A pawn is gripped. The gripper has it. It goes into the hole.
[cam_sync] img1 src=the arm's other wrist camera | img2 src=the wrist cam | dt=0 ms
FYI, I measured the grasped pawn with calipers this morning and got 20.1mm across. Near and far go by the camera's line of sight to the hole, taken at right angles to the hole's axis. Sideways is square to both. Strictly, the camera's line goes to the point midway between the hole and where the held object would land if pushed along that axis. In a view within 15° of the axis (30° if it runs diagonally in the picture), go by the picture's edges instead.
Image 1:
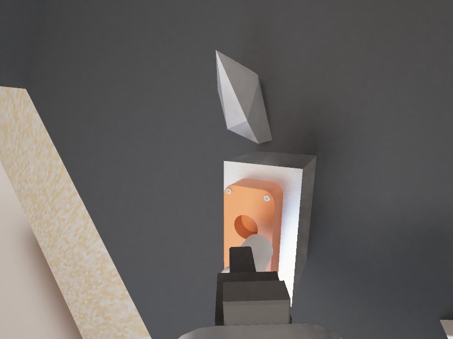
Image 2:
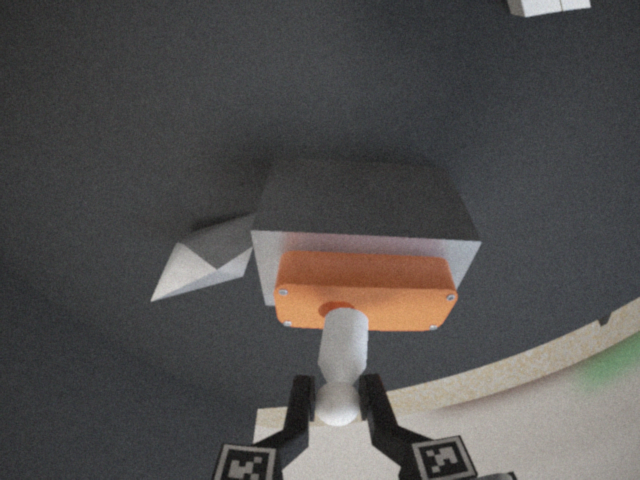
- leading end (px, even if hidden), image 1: [258, 248]
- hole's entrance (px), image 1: [245, 227]
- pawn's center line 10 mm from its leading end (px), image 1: [254, 254]
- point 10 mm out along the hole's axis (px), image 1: [239, 232]
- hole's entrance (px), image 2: [336, 311]
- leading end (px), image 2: [346, 320]
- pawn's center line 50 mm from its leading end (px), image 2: [334, 424]
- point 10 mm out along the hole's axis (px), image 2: [336, 327]
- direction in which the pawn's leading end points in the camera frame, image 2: [0.14, -0.64, 0.75]
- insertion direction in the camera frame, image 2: [0.05, -0.71, 0.71]
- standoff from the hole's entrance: 1.58 cm
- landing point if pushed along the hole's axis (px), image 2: [346, 293]
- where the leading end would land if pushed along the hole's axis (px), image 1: [266, 237]

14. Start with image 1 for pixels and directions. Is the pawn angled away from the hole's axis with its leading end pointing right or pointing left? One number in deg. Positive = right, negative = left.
-1

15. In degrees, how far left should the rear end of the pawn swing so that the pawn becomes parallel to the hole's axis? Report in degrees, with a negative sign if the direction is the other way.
1

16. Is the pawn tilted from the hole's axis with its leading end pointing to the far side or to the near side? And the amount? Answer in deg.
far side, 7 deg

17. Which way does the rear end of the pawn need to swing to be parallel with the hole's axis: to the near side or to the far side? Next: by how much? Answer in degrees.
far side, 7 deg

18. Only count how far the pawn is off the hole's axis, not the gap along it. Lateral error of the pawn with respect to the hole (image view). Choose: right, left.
Right

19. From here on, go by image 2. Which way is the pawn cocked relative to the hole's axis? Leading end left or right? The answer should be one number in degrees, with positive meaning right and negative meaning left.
5
